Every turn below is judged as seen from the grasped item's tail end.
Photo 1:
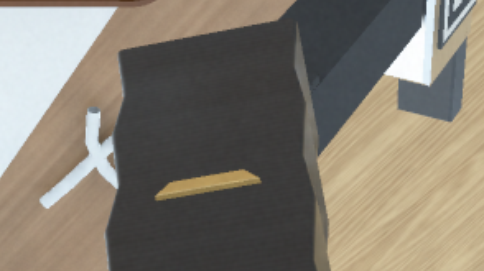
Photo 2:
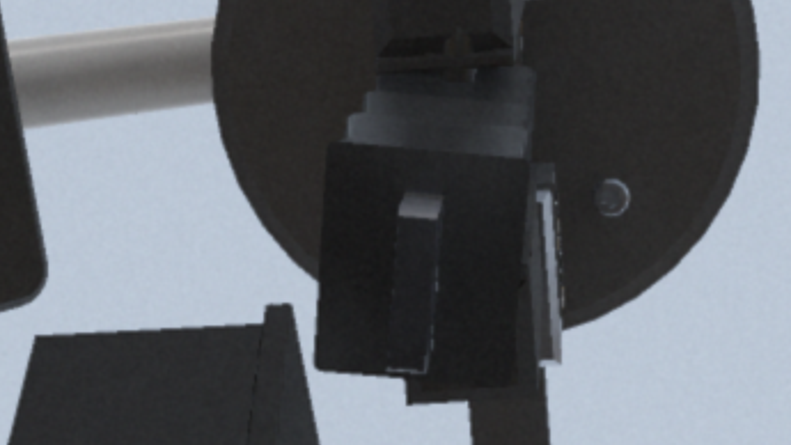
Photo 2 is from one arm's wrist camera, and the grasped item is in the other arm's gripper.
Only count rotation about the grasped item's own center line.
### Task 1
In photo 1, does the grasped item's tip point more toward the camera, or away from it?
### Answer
Away
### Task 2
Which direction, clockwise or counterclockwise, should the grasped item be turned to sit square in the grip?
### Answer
Clockwise
